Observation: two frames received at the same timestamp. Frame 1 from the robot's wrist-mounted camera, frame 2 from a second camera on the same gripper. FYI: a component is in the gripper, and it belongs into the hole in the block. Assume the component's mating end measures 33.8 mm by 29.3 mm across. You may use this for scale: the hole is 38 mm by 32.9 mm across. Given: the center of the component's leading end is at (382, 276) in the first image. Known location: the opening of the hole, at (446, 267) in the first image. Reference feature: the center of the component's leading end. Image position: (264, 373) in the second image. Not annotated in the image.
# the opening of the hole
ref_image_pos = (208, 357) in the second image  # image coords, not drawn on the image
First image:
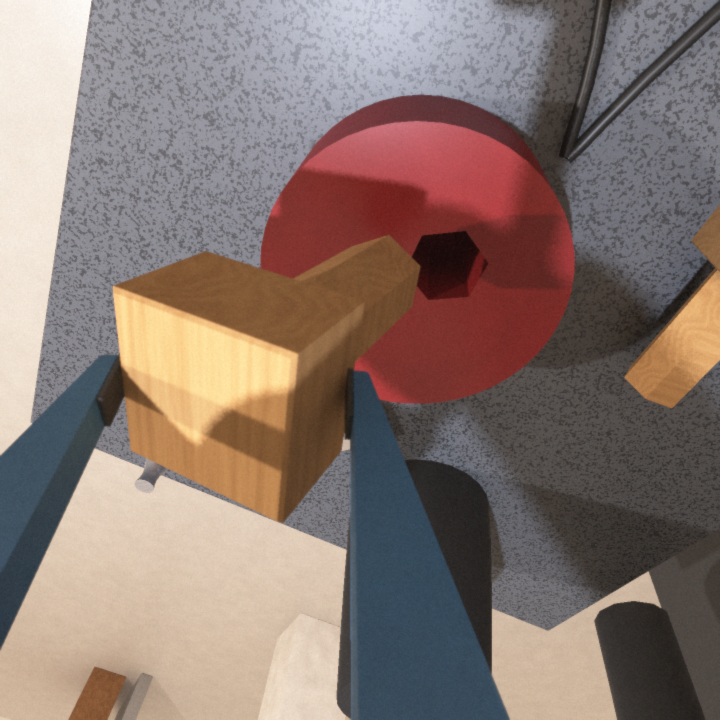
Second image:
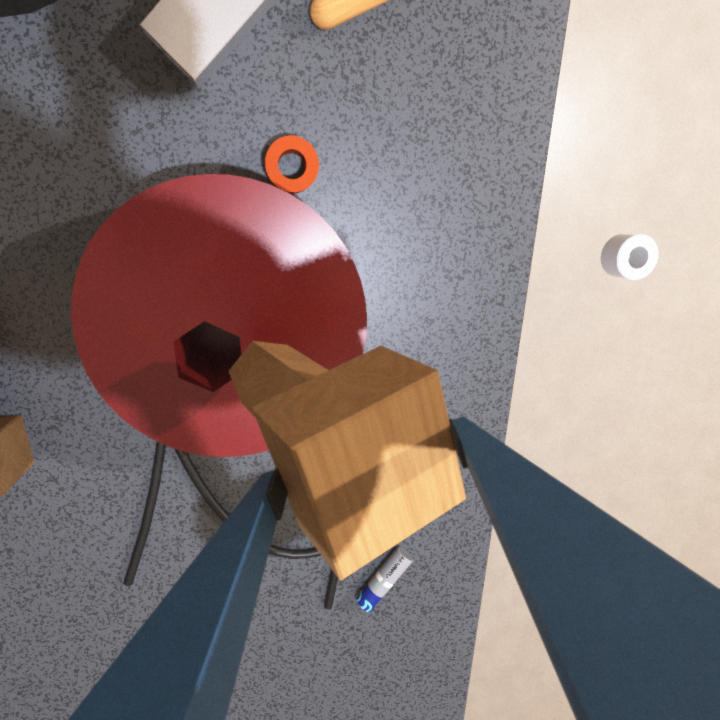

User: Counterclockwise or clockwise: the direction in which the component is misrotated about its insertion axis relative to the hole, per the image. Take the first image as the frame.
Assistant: counterclockwise
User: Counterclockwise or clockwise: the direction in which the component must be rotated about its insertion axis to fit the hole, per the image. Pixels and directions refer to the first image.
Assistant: clockwise
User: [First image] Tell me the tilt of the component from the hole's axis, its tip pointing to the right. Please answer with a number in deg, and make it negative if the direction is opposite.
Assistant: +18
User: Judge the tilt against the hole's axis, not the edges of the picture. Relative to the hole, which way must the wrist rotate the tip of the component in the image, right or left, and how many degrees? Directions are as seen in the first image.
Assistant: Left, 18 degrees
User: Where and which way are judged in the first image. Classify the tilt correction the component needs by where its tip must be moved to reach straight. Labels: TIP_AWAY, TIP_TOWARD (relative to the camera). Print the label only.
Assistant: TIP_TOWARD
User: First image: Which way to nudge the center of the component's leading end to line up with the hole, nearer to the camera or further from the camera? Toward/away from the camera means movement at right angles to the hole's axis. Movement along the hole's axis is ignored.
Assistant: further
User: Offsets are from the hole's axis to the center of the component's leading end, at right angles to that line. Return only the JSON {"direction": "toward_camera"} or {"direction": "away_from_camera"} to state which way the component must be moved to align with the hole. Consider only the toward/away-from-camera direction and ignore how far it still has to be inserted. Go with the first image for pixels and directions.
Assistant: {"direction": "away_from_camera"}
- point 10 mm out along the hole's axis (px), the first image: (446, 277)
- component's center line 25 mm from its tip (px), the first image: (355, 296)
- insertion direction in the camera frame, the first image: [0.12, -0.59, 0.80]
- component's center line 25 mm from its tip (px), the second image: (284, 390)
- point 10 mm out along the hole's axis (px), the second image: (206, 362)
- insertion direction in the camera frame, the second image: [-0.15, -0.27, 0.95]
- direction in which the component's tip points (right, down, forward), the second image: [-0.48, -0.25, 0.84]
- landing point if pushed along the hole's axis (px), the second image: (266, 354)
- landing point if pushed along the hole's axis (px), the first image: (388, 241)
